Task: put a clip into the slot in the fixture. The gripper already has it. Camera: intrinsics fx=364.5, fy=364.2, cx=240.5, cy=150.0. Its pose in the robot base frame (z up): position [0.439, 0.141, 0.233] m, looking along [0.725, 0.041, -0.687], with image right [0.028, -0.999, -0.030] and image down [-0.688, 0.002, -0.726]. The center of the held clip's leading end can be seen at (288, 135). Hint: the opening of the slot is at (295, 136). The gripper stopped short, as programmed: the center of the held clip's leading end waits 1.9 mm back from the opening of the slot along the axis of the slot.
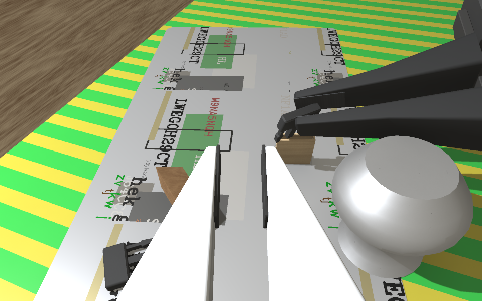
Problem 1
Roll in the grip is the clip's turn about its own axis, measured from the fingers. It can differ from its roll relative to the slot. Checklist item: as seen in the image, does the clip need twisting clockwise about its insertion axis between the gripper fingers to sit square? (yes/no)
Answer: Yes
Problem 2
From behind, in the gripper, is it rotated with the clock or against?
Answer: against
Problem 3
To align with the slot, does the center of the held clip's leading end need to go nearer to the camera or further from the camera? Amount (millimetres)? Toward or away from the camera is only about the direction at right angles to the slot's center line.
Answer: further, 1 mm
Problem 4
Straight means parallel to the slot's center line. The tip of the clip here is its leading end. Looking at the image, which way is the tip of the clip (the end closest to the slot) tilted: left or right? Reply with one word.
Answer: left
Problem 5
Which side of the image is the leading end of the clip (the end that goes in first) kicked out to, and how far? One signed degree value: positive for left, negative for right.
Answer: 12°
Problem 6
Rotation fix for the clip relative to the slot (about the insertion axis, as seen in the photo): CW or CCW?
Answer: CW
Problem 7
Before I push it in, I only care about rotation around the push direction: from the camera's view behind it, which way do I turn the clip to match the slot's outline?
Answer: Clockwise
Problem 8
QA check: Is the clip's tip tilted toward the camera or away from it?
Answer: The tip is tilted 5° away from the camera.
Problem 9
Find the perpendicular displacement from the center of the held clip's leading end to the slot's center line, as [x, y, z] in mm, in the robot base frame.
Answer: [0.2, -6.3, 0.1]
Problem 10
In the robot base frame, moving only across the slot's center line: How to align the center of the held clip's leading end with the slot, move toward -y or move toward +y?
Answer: -y
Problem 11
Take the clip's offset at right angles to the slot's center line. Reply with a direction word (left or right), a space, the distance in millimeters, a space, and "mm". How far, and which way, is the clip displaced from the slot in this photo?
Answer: left 6 mm
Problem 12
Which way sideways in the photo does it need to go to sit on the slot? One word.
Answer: right
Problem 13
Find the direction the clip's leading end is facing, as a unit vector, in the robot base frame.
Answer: [0.35, 0.19, -0.92]
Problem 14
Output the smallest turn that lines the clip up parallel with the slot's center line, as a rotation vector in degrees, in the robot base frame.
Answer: [-11, 7, -3]
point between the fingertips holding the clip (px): (295, 114)
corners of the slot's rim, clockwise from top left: (278, 134), (313, 134), (313, 139), (278, 139)
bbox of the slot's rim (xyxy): [278, 134, 313, 139]
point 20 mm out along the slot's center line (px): (298, 122)
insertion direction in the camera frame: [0.04, 0.54, 0.84]
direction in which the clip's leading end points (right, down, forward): [-0.15, 0.43, 0.89]
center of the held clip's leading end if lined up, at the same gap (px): (296, 135)
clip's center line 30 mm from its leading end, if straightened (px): (291, 112)
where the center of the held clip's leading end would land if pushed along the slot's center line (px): (288, 137)
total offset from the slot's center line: 6 mm
